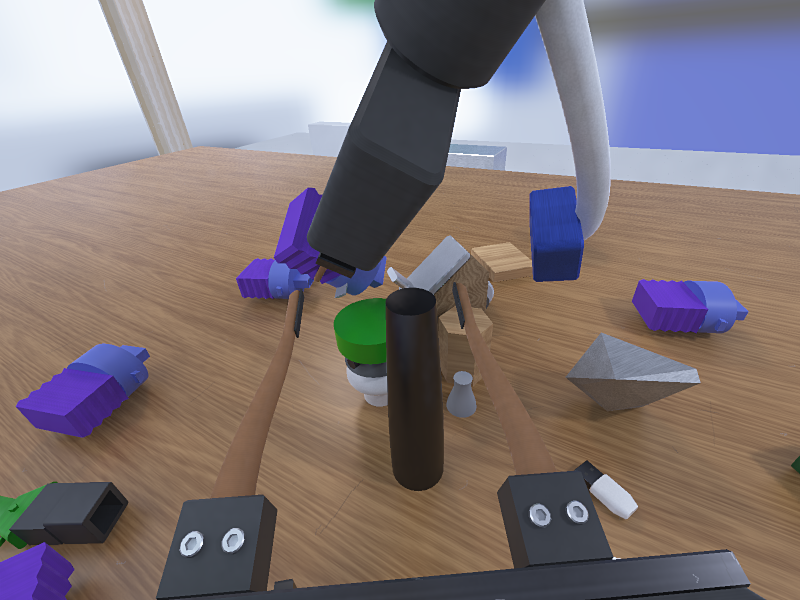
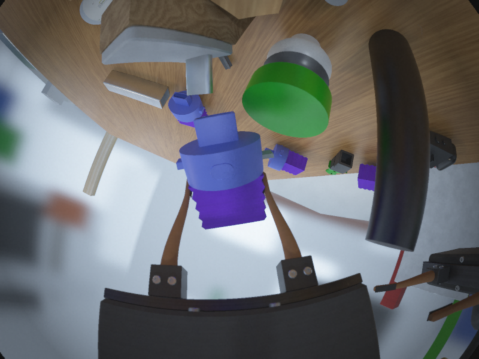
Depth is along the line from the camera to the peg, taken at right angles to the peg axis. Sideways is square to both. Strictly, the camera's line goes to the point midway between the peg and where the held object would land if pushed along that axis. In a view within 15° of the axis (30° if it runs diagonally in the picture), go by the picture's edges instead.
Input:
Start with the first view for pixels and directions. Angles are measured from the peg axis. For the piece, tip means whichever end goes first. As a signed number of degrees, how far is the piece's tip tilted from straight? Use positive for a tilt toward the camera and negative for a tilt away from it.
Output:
-4°

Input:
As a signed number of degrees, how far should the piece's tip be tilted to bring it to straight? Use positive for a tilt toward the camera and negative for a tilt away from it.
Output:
+4°

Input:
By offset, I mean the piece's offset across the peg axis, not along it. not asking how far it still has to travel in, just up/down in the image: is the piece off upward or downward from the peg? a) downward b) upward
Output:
a

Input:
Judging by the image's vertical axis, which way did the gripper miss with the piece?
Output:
Down

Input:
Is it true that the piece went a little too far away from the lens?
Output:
No

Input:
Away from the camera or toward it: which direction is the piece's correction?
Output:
Away from the camera.

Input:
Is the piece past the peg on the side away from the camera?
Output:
No

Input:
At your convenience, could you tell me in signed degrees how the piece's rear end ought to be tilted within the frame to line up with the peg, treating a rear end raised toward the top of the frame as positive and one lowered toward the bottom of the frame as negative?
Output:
+6°

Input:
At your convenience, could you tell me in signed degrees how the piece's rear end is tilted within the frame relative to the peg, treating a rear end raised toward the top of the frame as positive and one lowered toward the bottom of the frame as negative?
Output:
-6°

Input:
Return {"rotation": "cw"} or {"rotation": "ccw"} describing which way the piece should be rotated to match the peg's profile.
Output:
{"rotation": "ccw"}
